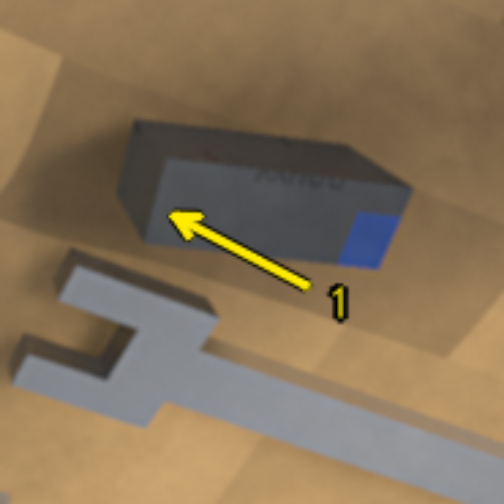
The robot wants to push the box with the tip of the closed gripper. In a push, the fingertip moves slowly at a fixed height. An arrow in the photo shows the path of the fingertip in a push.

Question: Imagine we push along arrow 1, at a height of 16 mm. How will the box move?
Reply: It slides, and turns clockwise by about 10° (seen from above).
